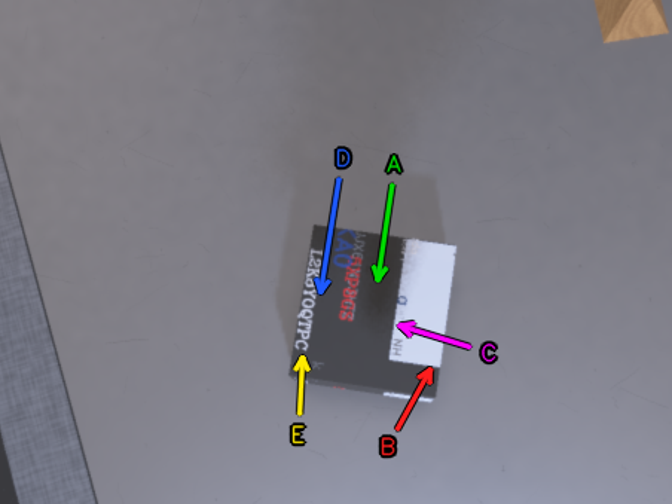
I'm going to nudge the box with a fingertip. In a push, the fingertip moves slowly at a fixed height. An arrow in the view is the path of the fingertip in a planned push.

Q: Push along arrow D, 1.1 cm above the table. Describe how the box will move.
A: It slides, and turns counterclockwise by about 30° (seen from above).
